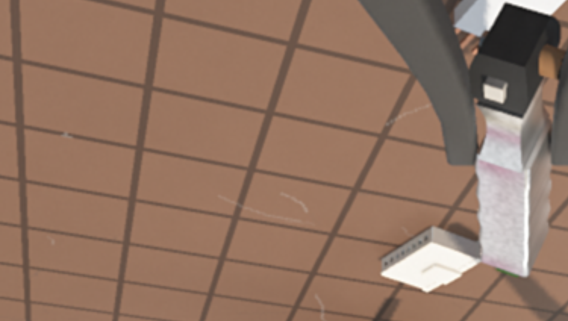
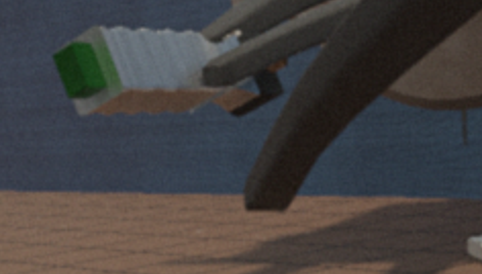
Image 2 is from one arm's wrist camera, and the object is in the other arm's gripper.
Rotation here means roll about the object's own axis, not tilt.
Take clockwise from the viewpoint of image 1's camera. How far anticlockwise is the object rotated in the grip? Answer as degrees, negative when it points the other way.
-21.8
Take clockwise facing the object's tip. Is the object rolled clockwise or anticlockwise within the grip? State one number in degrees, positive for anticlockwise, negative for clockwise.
21.8
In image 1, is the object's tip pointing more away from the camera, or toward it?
Away
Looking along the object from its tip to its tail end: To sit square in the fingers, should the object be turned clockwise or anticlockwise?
Clockwise
